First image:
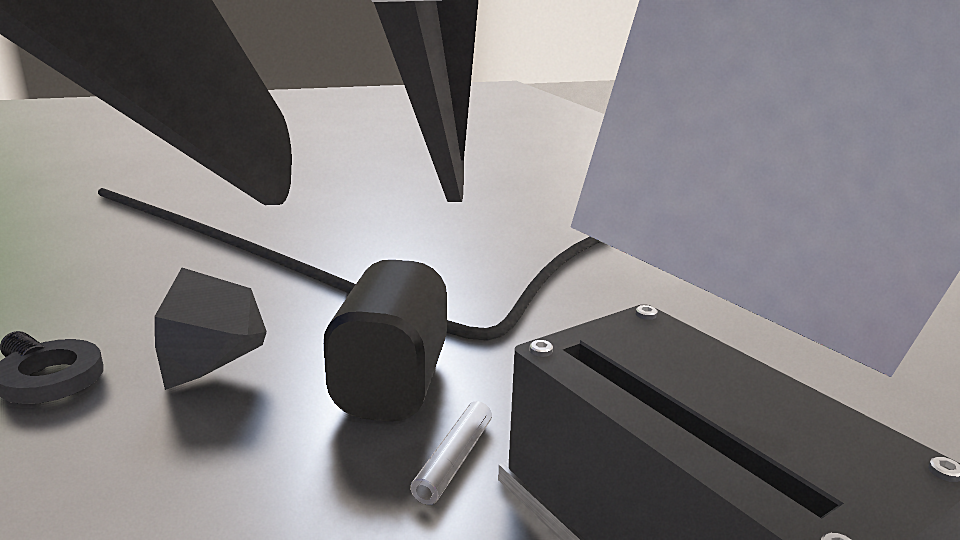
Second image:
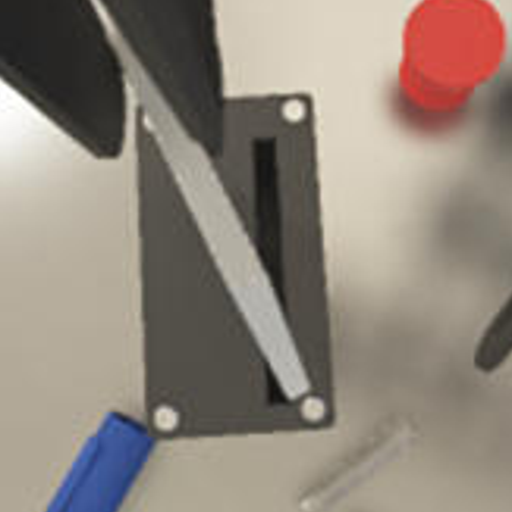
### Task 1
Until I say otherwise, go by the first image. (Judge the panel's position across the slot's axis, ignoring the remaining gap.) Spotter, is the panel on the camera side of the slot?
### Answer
No
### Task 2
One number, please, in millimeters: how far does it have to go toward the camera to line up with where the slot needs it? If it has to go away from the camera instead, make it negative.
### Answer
+7.0 mm
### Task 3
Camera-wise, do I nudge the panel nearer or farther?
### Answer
nearer
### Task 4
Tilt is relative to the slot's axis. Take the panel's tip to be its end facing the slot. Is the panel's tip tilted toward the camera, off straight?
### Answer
No.
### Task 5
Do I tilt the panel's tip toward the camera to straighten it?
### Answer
Yes.
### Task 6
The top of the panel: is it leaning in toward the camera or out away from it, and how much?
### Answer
In toward the camera, 4 degrees
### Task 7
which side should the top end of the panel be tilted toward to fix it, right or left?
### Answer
left
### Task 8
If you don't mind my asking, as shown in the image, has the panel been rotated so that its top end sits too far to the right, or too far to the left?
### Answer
Its top end sits 12° too far to the right.
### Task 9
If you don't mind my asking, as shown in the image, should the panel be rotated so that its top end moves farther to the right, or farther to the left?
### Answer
Its top end should move 12° farther to the left.
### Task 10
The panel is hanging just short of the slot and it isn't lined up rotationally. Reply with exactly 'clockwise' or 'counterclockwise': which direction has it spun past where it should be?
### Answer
counterclockwise
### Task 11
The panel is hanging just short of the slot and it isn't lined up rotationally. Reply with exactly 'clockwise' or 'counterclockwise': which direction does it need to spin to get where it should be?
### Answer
clockwise
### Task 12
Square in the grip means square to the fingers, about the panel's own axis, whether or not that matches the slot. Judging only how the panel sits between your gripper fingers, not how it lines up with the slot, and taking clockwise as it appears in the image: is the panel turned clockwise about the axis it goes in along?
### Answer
No
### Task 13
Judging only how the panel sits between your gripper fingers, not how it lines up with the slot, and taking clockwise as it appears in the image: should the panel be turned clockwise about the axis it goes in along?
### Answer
Yes
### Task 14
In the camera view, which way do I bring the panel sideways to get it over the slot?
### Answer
To the left
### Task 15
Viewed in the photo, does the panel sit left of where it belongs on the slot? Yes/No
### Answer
No
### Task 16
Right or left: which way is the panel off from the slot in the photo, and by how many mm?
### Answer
Right, 4.0 mm
